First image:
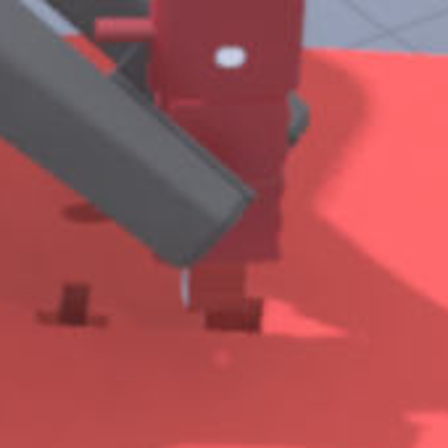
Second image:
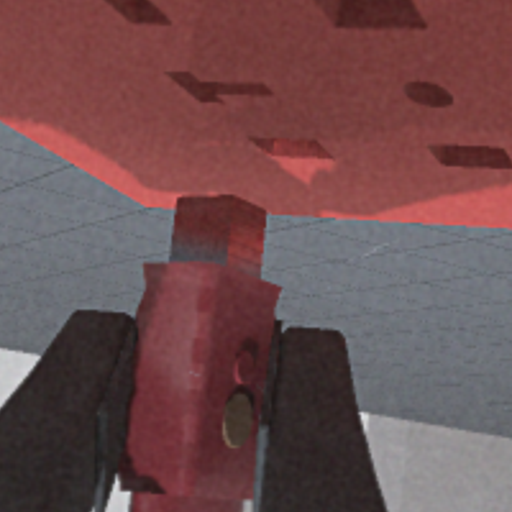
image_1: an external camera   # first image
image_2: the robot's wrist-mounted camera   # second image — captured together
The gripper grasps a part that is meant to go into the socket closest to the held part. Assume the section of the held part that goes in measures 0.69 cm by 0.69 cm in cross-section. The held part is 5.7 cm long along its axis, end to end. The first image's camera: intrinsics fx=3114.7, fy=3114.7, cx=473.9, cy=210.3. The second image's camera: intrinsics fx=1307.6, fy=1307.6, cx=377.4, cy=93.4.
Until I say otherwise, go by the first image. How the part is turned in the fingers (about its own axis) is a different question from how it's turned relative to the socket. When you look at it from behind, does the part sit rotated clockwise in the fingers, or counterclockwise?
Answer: counterclockwise
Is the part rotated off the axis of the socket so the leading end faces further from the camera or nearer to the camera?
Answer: Nearer
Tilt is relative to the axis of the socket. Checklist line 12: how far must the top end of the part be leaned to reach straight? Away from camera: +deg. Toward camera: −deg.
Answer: -2°
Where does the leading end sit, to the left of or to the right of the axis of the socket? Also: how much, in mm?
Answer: Left, 3 mm
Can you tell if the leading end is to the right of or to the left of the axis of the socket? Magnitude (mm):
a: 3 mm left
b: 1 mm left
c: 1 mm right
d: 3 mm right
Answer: a
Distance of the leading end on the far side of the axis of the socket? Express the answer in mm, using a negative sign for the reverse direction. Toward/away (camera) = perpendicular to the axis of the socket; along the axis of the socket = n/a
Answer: -6
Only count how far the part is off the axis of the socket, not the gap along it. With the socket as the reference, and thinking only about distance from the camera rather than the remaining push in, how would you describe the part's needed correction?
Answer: Further from the camera
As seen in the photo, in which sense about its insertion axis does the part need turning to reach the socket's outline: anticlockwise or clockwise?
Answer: clockwise
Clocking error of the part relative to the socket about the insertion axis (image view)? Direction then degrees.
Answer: CCW 9 deg
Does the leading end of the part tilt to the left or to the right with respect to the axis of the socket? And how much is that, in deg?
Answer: Left, 1°
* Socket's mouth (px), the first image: (233, 313)
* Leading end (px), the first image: (211, 296)
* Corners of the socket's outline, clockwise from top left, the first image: (205, 293), (264, 296), (261, 332), (201, 329)
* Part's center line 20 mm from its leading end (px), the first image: (219, 155)
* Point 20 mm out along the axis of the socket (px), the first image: (237, 179)
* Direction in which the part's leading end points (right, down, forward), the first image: [-0.09, 0.84, 0.53]
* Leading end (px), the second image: (222, 203)
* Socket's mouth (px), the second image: (292, 149)
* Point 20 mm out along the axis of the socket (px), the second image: (265, 335)
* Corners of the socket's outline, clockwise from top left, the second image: (248, 137), (314, 140), (335, 160), (272, 157)
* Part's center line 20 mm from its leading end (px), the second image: (201, 396)
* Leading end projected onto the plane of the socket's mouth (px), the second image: (232, 140)
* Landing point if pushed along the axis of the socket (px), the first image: (210, 341)
